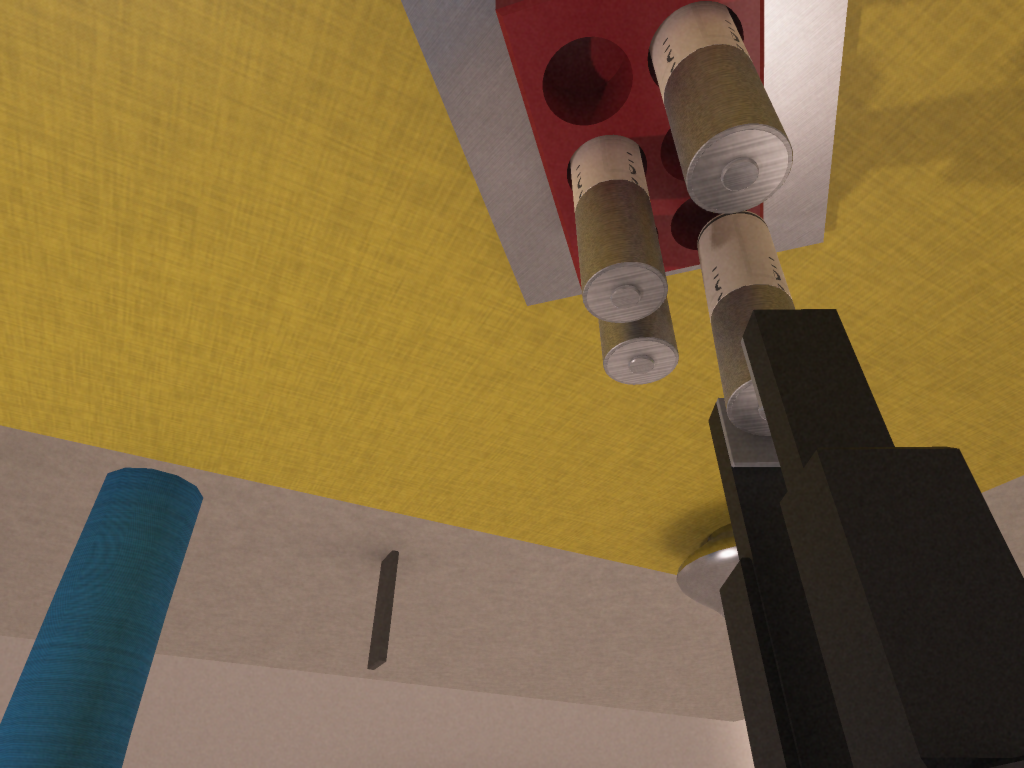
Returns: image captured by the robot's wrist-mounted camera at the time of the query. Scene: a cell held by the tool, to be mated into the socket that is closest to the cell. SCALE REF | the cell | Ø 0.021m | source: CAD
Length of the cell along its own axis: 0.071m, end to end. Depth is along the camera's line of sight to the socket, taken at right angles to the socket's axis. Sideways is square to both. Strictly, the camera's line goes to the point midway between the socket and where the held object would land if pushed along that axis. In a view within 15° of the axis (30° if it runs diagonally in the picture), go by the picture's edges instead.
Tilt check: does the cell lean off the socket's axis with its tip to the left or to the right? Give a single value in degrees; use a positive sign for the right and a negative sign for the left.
+2

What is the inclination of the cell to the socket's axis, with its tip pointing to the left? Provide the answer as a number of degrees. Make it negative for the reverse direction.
-2

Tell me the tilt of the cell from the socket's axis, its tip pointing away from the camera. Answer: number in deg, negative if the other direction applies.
+9
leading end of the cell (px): (732, 240)
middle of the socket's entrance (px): (708, 221)
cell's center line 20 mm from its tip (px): (742, 278)
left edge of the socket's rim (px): (672, 234)
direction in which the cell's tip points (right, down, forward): [0.11, -0.70, 0.70]
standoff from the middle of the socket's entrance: 12 mm
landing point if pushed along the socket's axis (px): (724, 215)
